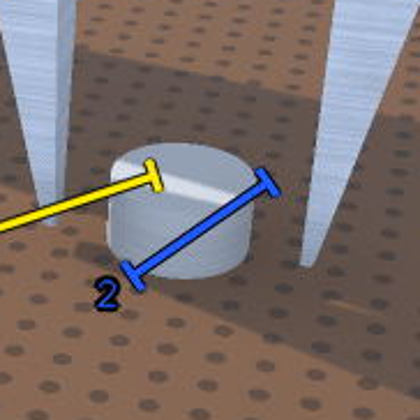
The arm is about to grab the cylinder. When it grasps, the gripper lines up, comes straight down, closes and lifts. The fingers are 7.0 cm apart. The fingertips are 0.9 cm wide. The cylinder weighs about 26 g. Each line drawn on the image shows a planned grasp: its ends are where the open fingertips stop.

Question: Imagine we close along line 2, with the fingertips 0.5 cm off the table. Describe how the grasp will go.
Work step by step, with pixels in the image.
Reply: Open fingertips: [132, 275] and [267, 182]
Way in: clear.
The fingers overlap it by 1.7 cm from their tips.
Width at the pads: 4.0 cm
Once gripped, the pads press on it head-on.
Weight: about 26 g
Center of mass: [180, 209], 0.6 cm horizontally from the middle of where it's gripped
The pads can hold that.
Answer: It's held firmly, and lifts cleanly.
